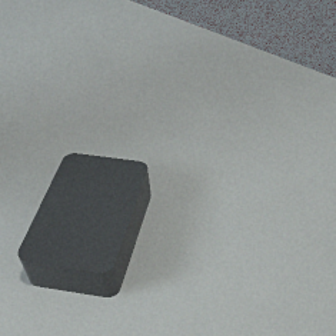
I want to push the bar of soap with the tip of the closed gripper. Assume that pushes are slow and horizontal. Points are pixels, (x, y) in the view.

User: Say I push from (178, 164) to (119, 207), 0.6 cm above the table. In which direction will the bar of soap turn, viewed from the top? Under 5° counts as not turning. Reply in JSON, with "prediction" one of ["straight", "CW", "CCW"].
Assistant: {"prediction": "straight"}
